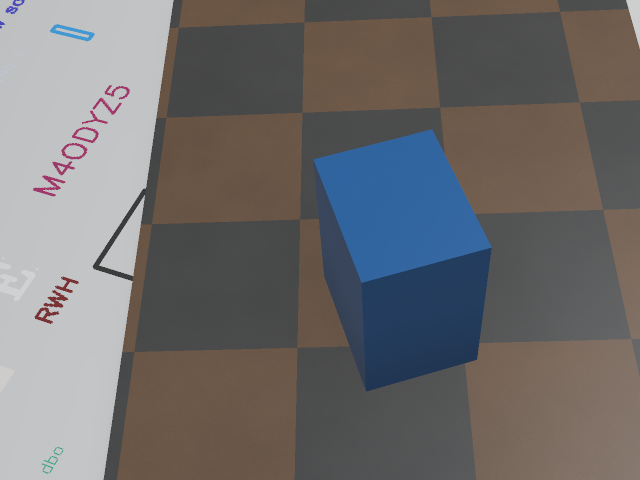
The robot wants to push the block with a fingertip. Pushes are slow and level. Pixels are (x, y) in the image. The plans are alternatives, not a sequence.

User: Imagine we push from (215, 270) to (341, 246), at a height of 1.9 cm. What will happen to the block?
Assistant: It slides, and turns clockwise by about 20° (seen from above).

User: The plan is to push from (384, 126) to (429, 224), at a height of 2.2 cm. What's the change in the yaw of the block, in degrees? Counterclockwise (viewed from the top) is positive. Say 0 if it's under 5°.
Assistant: -13
